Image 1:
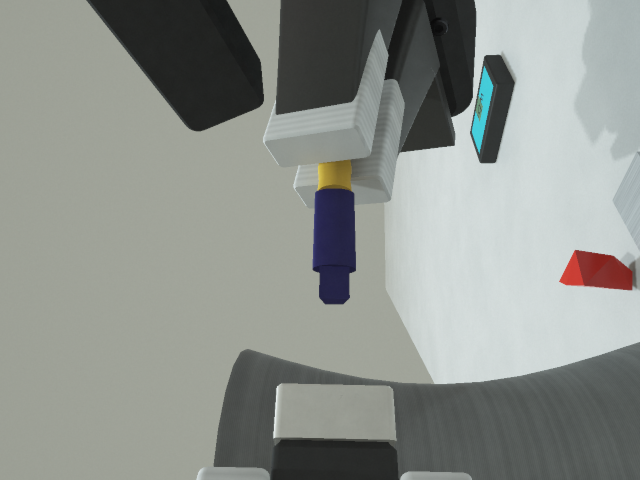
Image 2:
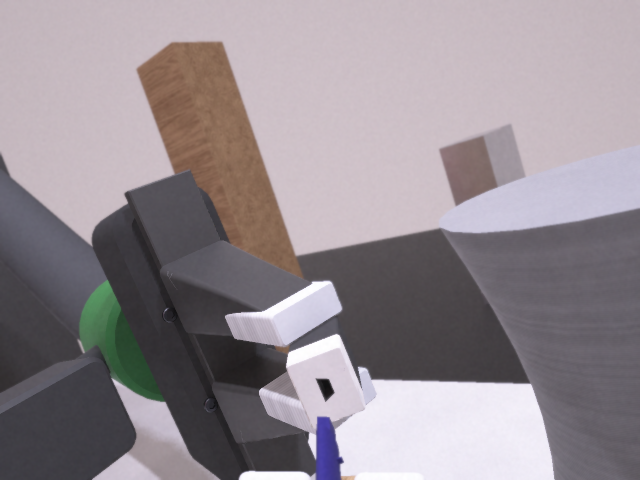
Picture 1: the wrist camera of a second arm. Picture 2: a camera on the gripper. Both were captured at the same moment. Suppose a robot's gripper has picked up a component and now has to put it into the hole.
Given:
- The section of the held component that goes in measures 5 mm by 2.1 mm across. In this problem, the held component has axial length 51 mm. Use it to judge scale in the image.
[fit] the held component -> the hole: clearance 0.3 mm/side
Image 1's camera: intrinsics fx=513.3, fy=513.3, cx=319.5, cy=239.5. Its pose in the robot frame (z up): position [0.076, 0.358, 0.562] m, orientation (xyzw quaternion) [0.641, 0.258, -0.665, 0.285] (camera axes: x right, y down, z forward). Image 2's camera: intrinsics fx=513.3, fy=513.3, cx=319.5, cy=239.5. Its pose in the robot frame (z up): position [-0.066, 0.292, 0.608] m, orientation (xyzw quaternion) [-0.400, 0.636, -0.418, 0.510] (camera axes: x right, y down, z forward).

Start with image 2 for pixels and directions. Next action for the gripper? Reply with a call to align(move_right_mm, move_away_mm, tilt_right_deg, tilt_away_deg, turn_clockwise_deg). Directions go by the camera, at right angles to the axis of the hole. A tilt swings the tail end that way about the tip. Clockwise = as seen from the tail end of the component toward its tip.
align(0.1, 0.0, 0, 0, 0)
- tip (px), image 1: (334, 301)
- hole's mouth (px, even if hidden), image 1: (333, 398)
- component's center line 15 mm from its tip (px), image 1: (334, 227)
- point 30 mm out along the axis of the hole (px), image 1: (334, 232)
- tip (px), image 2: (327, 425)
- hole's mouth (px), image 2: (326, 388)
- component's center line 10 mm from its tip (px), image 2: (328, 456)
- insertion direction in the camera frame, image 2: [0.00, -0.15, 0.99]
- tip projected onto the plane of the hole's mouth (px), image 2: (325, 388)
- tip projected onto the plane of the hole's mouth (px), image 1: (333, 398)
